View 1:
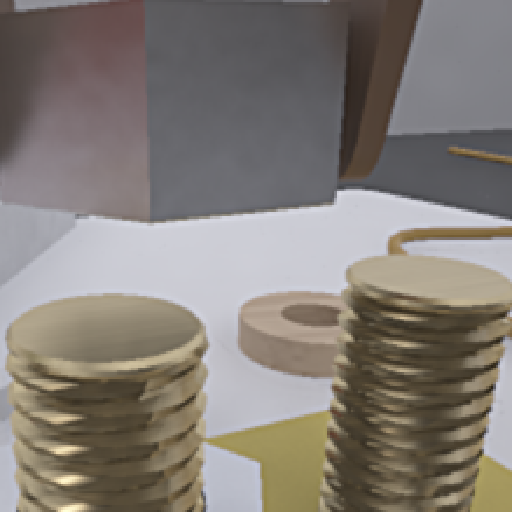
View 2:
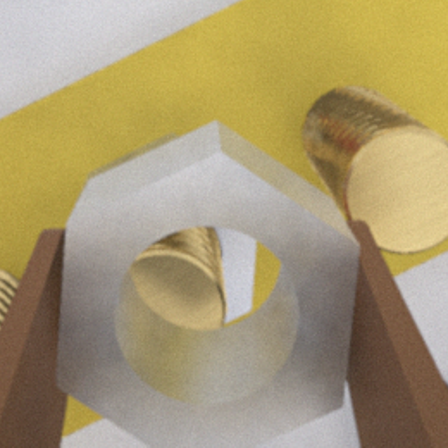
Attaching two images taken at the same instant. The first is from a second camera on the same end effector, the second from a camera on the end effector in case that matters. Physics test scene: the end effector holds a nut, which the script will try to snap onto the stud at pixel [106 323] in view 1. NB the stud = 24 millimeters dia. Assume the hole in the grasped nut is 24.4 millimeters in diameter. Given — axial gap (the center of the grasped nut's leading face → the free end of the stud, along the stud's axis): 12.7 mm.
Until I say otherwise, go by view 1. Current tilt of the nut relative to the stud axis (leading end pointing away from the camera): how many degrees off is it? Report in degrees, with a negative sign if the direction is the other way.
-1
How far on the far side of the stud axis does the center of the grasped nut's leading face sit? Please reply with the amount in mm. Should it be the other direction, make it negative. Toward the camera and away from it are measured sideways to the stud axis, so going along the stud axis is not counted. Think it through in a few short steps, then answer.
View 1: leading end at [173, 190], stud at [106, 323]
View 2: leading end at [205, 256], stud at [161, 313]
Let g be the gap along the axis, d the offset away from view 1's camera, and s the offset to the right in view 1
s ≈ 8.4 mm
In view 1 it looks 17.2 mm out along the axis: 0.93 g + 0.36 d - 0.02 s = 17.2
In view 2 it looks -8.7 mm out along the axis: 0.45 g - 0.89 d - 0.11 s = -8.7
Solving: g = 12.8 mm, d = 15.2 mm
=> 15.2
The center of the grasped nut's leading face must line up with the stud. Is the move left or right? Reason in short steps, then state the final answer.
Leading end at [173, 190], stud at [106, 323]
Gap along the axis ≈ 12.7 mm
Pushed straight on, it lands at [173, 282]
Its miss has a component of 66.2 px right
Scale that way ≈ 7.91 px/mm
Offset = 66.2 / 7.91 = 8.4 mm
=> left
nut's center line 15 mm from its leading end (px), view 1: [172, 66]
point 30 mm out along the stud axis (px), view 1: [98, 41]
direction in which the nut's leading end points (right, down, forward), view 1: [0.02, 0.94, 0.35]
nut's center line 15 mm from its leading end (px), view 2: [206, 298]
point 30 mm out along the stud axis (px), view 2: [156, 418]
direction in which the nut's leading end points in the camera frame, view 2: [-0.01, -0.09, 1.00]
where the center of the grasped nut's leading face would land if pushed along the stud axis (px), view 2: [202, 227]
